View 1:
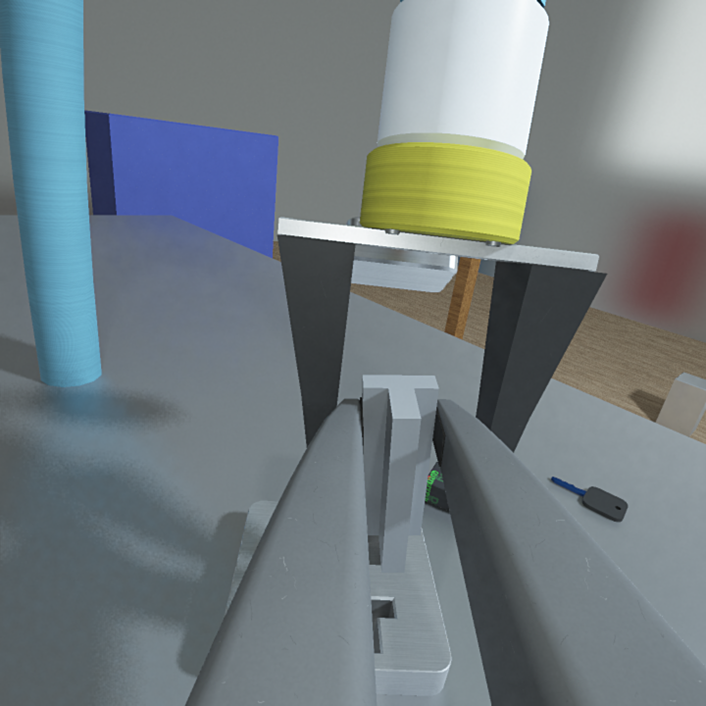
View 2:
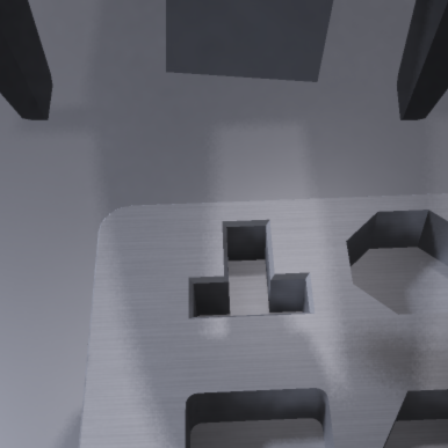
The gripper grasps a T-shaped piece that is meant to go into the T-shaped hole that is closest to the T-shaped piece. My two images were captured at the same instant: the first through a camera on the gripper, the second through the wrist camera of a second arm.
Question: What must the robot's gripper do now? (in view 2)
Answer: Tilt the T-shaped piece's top 6° to the left and 5° toward the viewer, pivoting on its tip. Shift the T-shaped piece 0.0011 m to the right and 0.0076 m toward the viewer. Then guide it straight in.
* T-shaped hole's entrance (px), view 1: (367, 622)
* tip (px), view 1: (390, 544)
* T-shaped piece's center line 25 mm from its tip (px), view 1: (394, 496)
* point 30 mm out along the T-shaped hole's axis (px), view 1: (377, 574)
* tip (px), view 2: (240, 36)
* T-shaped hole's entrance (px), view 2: (248, 266)
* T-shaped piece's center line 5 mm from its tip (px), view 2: (243, 8)
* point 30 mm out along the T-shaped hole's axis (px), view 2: (248, 172)
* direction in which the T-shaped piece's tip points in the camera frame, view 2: [-0.09, 0.63, 0.77]
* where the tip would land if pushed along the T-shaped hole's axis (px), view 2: (243, 240)
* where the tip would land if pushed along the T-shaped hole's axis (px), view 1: (370, 639)
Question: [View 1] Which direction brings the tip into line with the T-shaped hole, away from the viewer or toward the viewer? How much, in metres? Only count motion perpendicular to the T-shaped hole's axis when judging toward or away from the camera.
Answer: 0.0071 m away
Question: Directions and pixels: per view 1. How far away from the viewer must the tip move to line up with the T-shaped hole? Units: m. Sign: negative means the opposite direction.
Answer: 0.0071
